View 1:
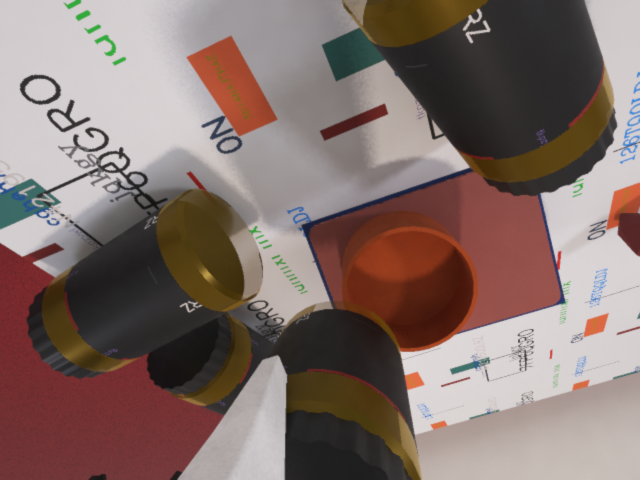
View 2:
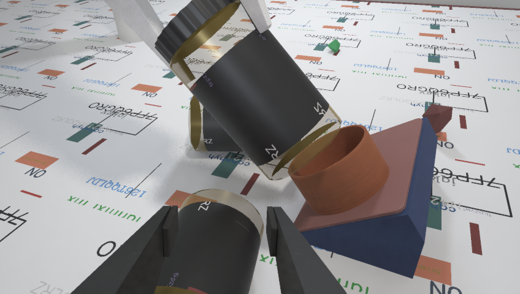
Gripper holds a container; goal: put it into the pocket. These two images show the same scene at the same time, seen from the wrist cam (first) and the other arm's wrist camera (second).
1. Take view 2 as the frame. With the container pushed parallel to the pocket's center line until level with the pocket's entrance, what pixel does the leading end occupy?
(322, 178)

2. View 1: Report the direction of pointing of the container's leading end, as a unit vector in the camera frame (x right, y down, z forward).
[0.11, -0.15, 0.98]

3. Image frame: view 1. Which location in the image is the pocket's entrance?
(409, 292)

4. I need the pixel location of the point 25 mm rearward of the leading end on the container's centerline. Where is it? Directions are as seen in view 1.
(333, 386)

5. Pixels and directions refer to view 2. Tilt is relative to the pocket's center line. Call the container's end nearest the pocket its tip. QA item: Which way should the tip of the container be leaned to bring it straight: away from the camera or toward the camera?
The tip should be leaned 3° away from the camera.

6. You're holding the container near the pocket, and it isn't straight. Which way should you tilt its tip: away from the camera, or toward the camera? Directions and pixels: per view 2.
away

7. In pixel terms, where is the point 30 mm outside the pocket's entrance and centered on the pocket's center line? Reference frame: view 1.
(419, 319)

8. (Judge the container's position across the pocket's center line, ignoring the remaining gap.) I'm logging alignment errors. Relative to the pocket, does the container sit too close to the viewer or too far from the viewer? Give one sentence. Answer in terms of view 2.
It sits too close to the viewer.

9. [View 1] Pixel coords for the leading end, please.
(337, 360)

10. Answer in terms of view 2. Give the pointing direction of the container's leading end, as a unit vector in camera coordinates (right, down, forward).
[0.65, 0.74, 0.17]

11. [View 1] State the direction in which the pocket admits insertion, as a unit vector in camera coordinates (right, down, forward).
[0.05, -0.28, 0.96]

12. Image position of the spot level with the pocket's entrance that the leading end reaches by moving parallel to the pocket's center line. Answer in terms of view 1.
(337, 337)

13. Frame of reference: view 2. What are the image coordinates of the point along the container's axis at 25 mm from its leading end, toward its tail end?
(279, 120)

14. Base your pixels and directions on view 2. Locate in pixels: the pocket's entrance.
(325, 150)

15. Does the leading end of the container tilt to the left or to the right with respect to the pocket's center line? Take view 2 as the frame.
right

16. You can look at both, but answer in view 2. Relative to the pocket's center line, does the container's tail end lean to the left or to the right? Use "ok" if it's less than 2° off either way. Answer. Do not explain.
left

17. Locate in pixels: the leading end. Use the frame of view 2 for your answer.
(305, 150)
